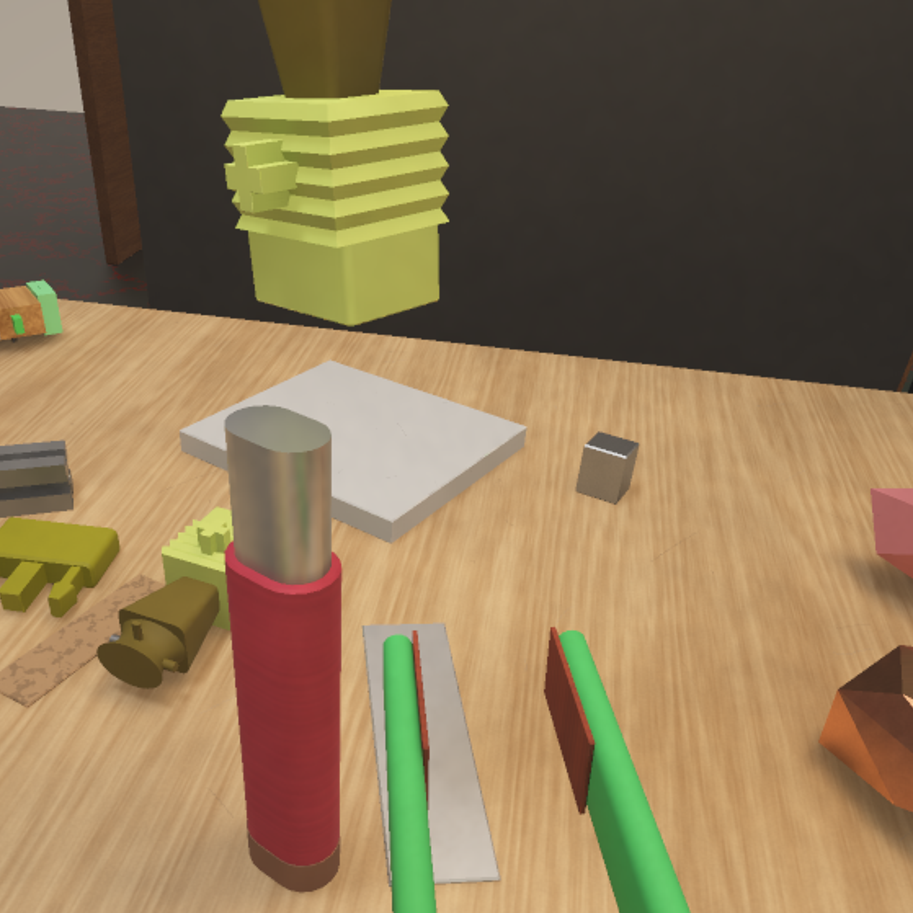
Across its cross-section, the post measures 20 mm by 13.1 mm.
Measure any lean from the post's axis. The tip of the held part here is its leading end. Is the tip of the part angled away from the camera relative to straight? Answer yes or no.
no

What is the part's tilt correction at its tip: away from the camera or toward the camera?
The tip needs 5° away from the camera.

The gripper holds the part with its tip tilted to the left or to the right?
The tip is tilted to the right.

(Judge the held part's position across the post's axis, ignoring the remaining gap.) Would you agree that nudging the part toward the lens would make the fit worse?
No

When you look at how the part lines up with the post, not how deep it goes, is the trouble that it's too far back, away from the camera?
Yes

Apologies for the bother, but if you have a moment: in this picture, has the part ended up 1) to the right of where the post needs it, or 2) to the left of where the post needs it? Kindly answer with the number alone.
1

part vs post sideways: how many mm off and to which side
12.4 mm, right

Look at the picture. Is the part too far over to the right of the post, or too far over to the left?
right
